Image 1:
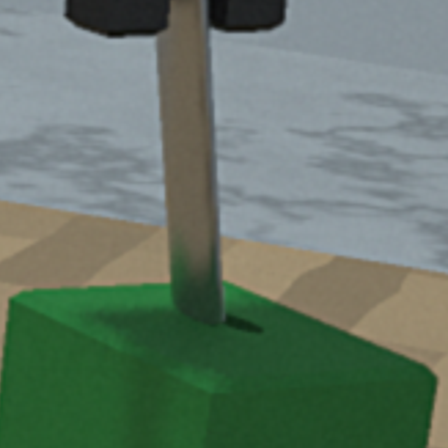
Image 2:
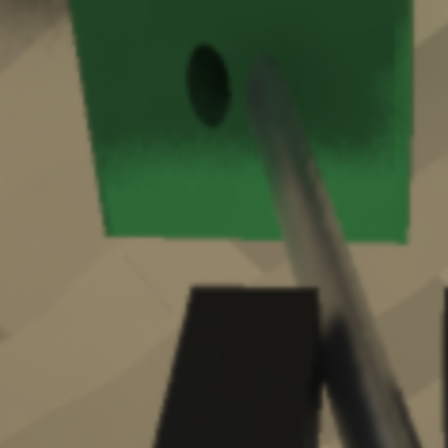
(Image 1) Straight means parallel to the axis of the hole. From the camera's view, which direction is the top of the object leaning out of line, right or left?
Left
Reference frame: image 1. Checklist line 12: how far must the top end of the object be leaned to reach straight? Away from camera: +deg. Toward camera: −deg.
15°
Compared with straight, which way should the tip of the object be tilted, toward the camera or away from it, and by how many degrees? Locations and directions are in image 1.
Toward the camera, 15°
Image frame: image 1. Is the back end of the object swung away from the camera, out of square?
No
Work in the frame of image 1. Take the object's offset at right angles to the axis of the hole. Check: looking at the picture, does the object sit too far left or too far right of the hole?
Too far left
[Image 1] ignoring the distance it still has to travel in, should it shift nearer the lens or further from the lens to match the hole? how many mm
further from the lens, 5.1 mm
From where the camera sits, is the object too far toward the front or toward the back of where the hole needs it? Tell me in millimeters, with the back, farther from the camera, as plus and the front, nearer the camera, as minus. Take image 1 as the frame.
-5.1 mm
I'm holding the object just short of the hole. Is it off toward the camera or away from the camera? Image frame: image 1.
It's off toward the camera.
